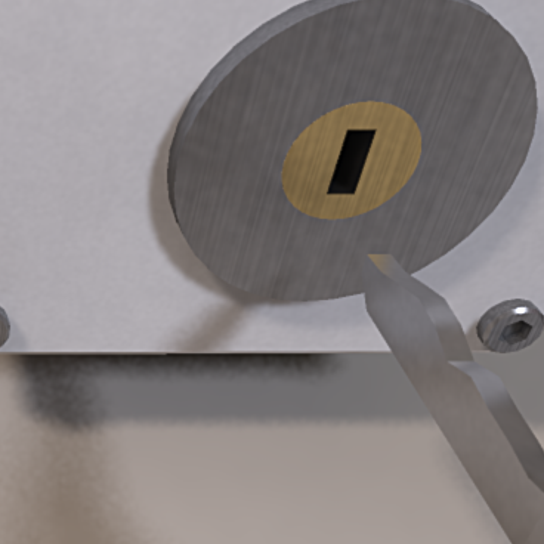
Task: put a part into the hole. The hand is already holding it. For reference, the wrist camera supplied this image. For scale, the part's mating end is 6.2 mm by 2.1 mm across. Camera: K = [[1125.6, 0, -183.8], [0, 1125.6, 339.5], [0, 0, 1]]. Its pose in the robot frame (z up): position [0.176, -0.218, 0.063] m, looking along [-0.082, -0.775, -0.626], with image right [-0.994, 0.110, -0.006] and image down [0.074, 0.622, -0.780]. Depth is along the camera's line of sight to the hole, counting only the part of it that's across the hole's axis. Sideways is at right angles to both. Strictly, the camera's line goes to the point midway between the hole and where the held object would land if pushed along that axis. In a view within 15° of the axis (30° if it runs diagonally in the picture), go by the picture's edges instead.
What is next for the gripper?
Move the part 3.0 mm right and 5.2 mm to the near side. Then guide it straight in.
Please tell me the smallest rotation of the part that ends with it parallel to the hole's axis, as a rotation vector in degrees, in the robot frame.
[0, 0, 0]
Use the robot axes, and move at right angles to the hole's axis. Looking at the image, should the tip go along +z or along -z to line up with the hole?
+z
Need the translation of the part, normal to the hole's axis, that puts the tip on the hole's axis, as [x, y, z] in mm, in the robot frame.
[1.2, -0.1, 5.9]
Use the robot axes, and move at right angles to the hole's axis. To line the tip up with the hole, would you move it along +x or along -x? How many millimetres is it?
+x, 1.2 mm
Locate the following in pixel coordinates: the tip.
(375, 263)
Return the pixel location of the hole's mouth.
(350, 162)
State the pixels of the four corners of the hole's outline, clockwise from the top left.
(346, 129), (376, 129), (354, 194), (326, 194)
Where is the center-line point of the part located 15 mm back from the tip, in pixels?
(449, 372)
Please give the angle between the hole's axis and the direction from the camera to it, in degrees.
38 degrees
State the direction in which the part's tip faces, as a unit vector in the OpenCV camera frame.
[0.00, -0.63, 0.78]
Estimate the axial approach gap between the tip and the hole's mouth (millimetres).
7.5 mm
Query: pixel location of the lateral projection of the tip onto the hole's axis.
(382, 206)
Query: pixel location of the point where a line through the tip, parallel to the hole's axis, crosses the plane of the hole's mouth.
(345, 217)
